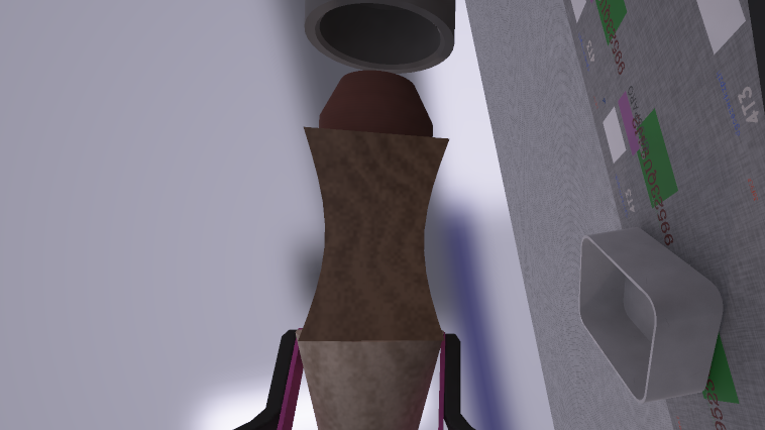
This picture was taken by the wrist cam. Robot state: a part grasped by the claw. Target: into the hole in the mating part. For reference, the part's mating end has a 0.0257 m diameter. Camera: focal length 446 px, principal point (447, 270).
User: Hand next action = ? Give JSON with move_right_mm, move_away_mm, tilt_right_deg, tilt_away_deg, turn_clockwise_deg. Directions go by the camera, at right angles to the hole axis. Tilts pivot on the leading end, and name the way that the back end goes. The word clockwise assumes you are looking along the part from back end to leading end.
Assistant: {"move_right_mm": 0.4, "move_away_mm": -0.2, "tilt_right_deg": 0, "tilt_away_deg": 0, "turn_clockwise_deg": 0}
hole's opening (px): (381, 41)
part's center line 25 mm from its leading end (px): (375, 195)
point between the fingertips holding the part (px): (373, 335)
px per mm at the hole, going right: 4.4
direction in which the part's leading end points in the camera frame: [0.02, -1.00, 0.00]
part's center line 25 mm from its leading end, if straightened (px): (374, 195)
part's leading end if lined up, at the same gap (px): (379, 86)
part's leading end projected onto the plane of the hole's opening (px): (379, 41)
